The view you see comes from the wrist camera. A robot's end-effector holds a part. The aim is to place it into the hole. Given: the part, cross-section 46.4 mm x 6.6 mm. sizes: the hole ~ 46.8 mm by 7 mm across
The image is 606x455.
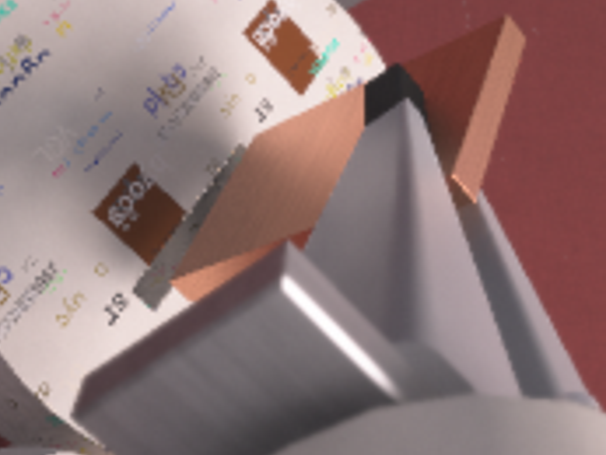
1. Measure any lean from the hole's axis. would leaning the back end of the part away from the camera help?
no
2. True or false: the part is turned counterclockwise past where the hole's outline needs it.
True
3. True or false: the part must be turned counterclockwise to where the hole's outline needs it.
False
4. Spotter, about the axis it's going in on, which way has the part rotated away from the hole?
Counterclockwise
